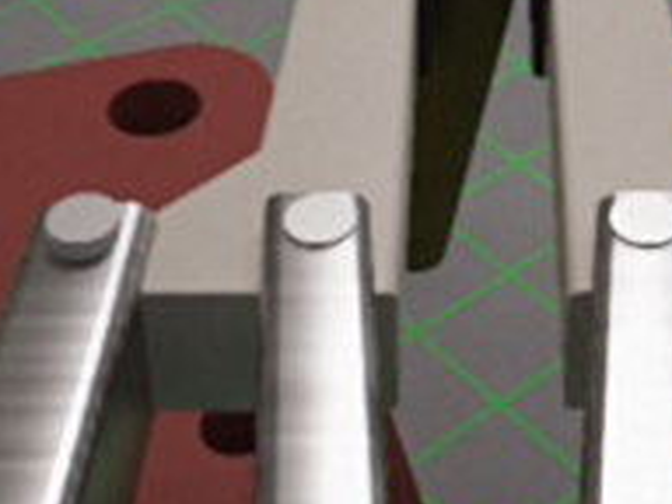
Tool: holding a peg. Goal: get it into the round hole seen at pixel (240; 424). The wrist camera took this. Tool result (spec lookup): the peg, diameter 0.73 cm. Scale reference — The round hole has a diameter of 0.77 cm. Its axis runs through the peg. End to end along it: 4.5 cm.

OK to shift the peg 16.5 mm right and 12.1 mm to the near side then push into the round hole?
Not yet. That move goes the wrong way. Swing the peg's back end 10° left and 5° to the far side, pivoting on its leading end. Move the peg 16.5 mm left and 12.1 mm to the near side. Then guide it straight in.
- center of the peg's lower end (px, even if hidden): (408, 249)
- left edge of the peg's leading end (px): (378, 248)
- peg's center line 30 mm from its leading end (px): (467, 16)
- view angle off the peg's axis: 44°
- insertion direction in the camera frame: [-0.04, 0.86, 0.51]
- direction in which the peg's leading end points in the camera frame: [-0.23, 0.81, 0.55]
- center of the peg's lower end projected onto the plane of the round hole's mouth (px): (408, 316)
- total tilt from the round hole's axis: 11°
